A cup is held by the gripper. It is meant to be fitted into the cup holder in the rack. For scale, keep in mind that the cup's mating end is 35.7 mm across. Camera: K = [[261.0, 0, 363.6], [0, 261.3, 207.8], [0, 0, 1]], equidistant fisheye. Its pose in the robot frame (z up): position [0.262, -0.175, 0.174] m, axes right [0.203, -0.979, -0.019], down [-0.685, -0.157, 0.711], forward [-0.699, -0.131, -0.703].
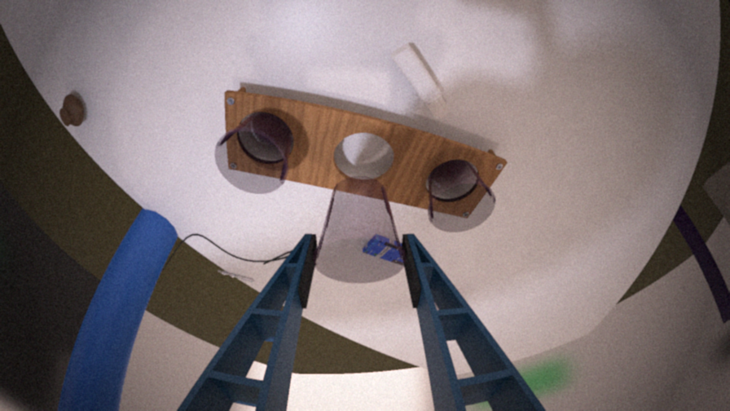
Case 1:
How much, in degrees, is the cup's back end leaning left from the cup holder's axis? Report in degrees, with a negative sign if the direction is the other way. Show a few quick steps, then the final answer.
Leading end at [359, 196]
50 mm back along its center line: [359, 263]
If it were straight, that would be at [356, 260]
The difference has a component of 3.3 px right
At about 1.88 px/mm, that's 3.3 / 1.88 = 1.8 mm
Its back end leans asin(1.8 / 50) = 2° that way, so its leading end points left
Answer: -2

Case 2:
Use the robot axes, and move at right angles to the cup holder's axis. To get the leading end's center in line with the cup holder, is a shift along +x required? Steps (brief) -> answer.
Move right ≈ 1.9 mm, along [0.16, -0.99, 0.00]
Move to the far side ≈ -9.3 mm, along [-0.99, -0.16, 0.00]
x: 1.9 × 0.16 + -9.3 × -0.99 = 9.5 mm
Answer: yes

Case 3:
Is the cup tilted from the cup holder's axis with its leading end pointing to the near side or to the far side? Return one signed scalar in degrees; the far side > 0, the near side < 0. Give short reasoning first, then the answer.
If it were straight, the cup would be seen about 43° from end-on
It's seen about 46° from end-on
Its back end leans 46 - 43 = 3° to the far side, so its leading end points to the near side
Answer: -3

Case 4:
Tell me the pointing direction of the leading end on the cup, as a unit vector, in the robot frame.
[0.05, 0.04, -1.00]

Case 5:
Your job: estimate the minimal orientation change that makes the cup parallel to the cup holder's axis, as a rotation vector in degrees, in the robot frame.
[-3, 3, 0]

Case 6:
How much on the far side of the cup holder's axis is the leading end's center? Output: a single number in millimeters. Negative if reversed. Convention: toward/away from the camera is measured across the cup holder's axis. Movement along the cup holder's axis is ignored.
9.3

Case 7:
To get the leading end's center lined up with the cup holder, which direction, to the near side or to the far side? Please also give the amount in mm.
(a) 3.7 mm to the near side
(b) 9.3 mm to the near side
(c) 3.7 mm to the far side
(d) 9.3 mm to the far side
b

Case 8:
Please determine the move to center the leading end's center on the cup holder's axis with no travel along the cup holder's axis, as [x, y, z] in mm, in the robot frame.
[9.5, -0.3, 0.0]

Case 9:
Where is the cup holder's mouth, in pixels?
[363, 159]

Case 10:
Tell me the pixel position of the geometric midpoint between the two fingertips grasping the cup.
[359, 243]

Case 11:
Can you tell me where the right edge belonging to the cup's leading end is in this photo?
[386, 196]

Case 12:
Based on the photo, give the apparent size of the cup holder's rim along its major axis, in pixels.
61 px

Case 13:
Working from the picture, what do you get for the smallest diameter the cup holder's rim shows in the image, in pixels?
50 px

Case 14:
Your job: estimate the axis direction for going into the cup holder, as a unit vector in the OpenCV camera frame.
[0.02, -0.71, 0.70]

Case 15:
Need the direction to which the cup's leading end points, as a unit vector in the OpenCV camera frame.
[-0.01, -0.75, 0.66]

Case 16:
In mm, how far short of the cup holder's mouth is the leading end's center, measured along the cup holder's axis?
28.5 mm

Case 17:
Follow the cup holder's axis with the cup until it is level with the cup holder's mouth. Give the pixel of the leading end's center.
[360, 170]
